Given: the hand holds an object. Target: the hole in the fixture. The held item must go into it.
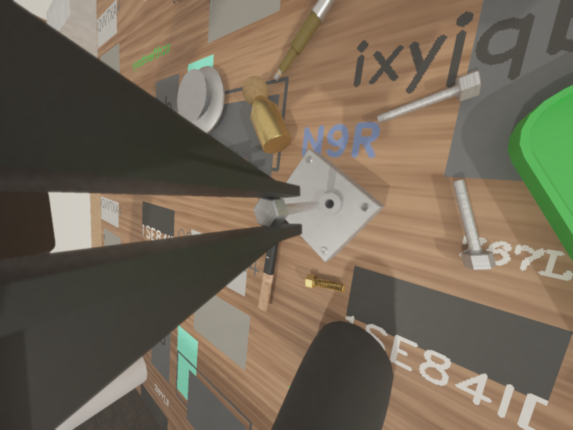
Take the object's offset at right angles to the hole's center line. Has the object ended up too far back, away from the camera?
Yes
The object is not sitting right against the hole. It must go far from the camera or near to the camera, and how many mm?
Near to the camera, by 2.7 mm.
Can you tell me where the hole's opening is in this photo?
(329, 203)
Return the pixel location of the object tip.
(315, 205)
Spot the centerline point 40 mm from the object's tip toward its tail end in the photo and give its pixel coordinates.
(272, 211)
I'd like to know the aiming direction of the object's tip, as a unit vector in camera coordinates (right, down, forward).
[0.54, -0.10, 0.83]
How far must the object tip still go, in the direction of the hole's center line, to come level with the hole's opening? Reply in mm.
13.8 mm
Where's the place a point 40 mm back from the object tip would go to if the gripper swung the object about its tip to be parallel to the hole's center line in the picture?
(272, 207)
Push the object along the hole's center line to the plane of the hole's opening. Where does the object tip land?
(325, 204)
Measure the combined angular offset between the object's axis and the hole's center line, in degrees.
2°
